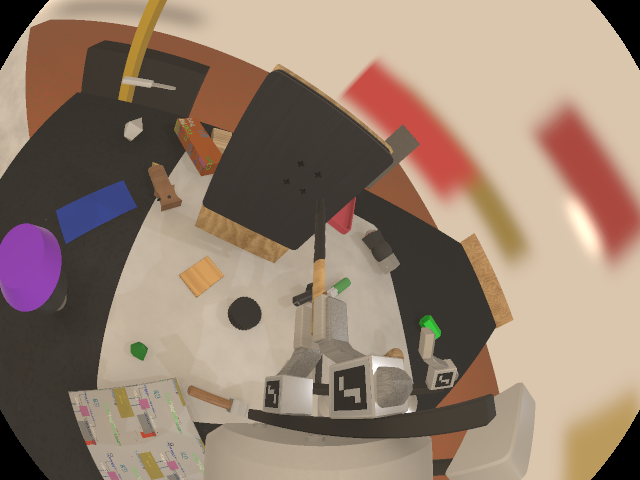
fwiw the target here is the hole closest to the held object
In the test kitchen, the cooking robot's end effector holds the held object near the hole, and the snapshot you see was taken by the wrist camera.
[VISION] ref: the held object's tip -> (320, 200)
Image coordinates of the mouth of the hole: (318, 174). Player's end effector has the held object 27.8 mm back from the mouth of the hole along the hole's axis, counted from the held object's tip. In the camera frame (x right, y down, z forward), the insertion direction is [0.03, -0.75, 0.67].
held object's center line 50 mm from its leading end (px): (319, 266)
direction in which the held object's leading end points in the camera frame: [0.01, -0.73, 0.68]
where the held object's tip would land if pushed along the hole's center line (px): (321, 177)
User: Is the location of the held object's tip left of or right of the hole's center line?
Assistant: right
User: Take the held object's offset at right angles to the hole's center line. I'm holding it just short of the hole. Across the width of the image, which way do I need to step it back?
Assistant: To the left.
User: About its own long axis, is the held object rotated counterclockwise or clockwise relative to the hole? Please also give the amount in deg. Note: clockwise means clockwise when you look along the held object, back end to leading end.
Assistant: Can't tell exactly from this view: somewhere between 9° clockwise and 29° counterclockwise. I'd look again from closer, or from another side.
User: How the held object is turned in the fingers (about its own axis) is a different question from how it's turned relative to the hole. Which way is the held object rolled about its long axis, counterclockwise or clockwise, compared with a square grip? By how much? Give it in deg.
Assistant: Can't tell exactly from this view: somewhere between 5° clockwise and 33° counterclockwise. A closer look or another angle would help.
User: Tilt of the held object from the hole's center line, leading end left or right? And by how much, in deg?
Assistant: left, 1°
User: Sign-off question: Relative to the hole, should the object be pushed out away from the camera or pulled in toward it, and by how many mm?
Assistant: In toward the camera, 1.7 mm
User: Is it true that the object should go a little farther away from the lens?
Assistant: No
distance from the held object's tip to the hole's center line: 3.2 mm
